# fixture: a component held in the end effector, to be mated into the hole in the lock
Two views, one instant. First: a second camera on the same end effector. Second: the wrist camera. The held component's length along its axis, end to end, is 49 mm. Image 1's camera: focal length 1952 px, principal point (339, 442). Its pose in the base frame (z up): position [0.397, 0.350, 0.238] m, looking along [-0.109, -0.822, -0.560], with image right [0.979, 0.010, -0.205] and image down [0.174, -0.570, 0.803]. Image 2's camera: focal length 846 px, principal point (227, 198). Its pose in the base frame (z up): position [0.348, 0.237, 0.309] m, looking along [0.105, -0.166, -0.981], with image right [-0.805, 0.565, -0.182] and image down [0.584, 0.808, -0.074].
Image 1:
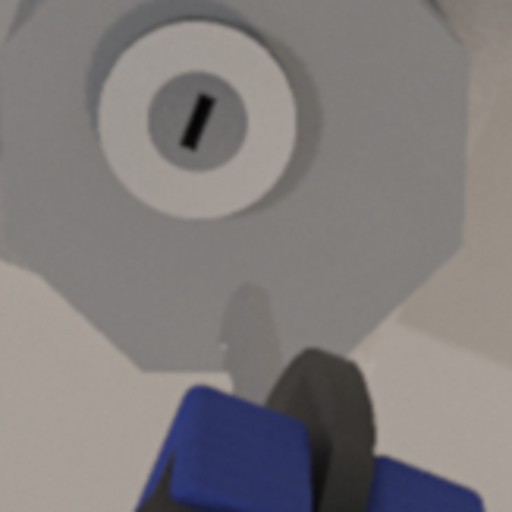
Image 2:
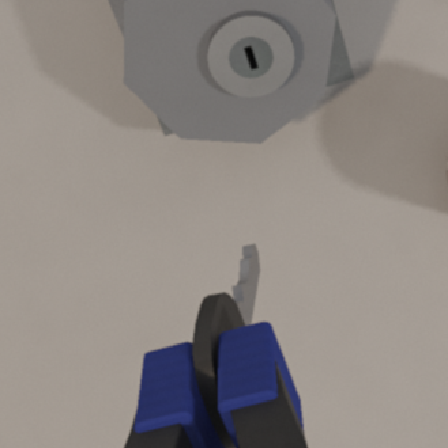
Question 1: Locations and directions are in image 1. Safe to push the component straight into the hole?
Not yet. Swing the component's back end 4° left and 7° up in the image, pivoting on its tip. Move the component 5.7 mm left and 1.8 mm down in the image. Then slide it straight in.
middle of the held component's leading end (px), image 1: (238, 307)
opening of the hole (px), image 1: (197, 122)
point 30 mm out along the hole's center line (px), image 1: (191, 173)
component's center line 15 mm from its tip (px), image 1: (252, 384)
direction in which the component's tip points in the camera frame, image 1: [-0.12, -0.46, 0.88]
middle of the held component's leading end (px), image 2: (252, 248)
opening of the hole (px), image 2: (251, 57)
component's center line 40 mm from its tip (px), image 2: (227, 378)
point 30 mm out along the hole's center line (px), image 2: (255, 101)
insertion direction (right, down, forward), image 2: [-0.01, -0.52, 0.85]
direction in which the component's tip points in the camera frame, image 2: [0.13, -0.48, 0.87]
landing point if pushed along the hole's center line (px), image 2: (240, 74)
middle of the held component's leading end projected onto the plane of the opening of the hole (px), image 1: (241, 107)
